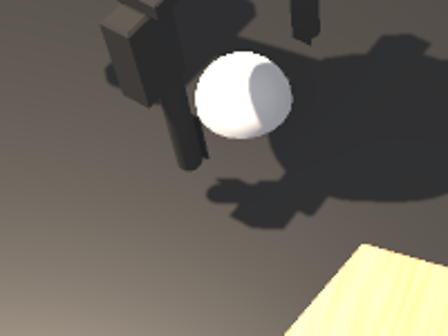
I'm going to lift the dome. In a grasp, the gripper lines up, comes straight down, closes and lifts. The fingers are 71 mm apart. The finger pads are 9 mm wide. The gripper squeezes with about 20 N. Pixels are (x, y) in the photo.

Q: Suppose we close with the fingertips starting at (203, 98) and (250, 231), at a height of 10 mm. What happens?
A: A finger hits the dome on the way in.
